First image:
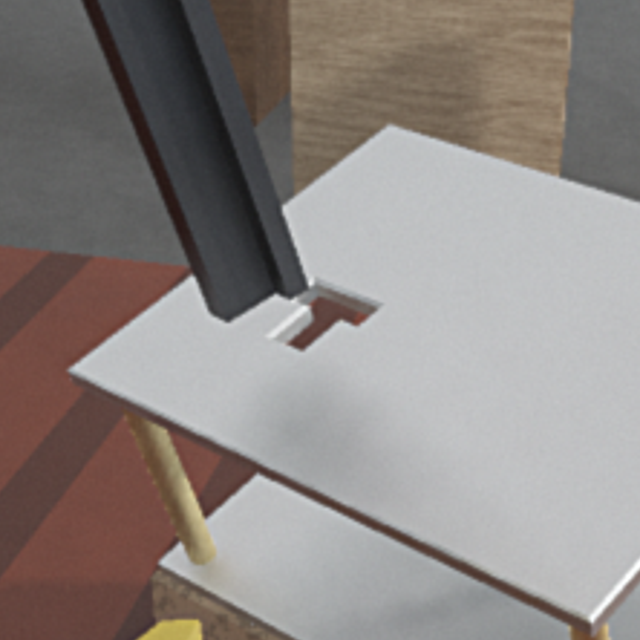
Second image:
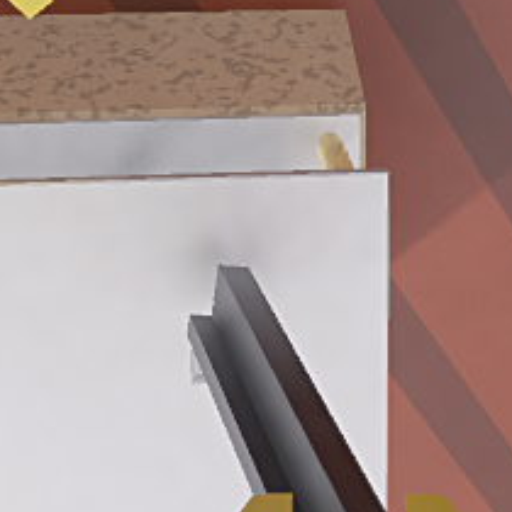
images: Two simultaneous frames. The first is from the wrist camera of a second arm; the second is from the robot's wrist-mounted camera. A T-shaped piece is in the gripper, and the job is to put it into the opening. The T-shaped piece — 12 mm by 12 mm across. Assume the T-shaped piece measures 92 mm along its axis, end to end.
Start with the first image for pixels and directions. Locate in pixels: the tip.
(253, 298)

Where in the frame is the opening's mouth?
(316, 316)

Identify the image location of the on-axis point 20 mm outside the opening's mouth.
(283, 202)

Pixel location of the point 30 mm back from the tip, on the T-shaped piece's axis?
(175, 95)

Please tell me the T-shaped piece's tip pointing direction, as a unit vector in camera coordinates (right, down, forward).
[0.19, 0.73, 0.65]

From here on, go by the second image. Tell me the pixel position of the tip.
(228, 301)

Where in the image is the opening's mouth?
(233, 341)

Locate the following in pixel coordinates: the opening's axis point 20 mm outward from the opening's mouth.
(239, 385)

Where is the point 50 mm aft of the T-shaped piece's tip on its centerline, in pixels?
(296, 438)

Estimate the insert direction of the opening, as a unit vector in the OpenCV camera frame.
[-0.11, -0.42, 0.90]

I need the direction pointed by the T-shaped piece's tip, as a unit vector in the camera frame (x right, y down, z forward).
[-0.24, -0.45, 0.86]

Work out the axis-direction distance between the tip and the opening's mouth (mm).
11.0 mm

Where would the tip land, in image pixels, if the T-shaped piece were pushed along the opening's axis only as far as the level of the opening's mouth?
(225, 280)

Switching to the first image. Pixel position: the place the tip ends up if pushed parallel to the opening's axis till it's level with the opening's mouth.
(273, 359)

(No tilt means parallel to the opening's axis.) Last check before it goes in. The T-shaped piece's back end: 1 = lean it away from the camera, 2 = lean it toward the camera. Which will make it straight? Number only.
2

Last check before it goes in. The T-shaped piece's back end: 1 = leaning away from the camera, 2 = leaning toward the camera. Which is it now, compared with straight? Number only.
1

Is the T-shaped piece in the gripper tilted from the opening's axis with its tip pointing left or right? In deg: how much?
Right, 3°

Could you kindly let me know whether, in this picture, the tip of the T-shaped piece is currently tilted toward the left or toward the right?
The tip is tilted toward the right.

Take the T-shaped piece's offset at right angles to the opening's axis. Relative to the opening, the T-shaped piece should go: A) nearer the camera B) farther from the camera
B

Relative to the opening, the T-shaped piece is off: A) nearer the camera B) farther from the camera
A

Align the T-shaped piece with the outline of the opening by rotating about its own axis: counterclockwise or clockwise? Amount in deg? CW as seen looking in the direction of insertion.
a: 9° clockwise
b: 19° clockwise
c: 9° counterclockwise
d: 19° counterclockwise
c

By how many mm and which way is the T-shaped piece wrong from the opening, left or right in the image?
8.1 mm left

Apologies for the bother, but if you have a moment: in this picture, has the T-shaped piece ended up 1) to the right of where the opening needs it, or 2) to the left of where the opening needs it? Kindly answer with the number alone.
2

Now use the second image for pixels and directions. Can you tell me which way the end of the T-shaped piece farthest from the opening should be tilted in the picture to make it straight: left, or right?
Left

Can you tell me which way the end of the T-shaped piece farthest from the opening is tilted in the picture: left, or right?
Right
